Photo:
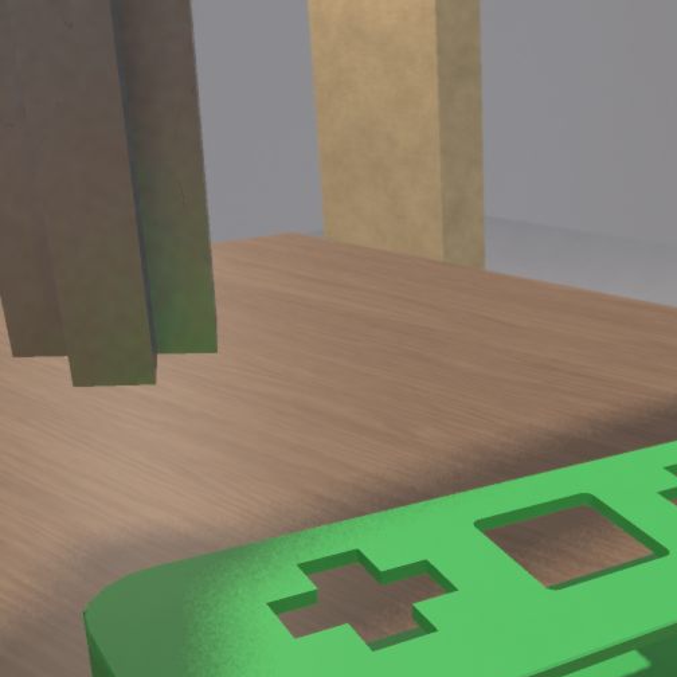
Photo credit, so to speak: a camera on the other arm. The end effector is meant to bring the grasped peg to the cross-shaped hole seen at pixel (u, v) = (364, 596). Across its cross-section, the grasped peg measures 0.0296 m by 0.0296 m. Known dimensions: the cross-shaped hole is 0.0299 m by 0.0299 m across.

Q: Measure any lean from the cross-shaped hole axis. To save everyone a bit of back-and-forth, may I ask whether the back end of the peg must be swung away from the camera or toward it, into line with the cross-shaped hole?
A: Away
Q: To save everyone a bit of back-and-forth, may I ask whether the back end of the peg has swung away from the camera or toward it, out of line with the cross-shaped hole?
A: Toward
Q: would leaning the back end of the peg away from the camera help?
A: yes
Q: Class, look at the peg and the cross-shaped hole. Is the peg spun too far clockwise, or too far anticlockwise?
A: clockwise
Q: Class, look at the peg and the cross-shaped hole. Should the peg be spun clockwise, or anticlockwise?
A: anticlockwise
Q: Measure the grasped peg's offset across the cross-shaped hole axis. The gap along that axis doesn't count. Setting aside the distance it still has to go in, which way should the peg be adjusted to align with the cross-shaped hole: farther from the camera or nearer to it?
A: Nearer
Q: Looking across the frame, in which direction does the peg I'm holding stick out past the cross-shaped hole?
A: To the left.
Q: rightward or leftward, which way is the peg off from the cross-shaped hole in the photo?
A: leftward
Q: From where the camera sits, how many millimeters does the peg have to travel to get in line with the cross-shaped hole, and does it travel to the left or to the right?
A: 36 mm, to the right
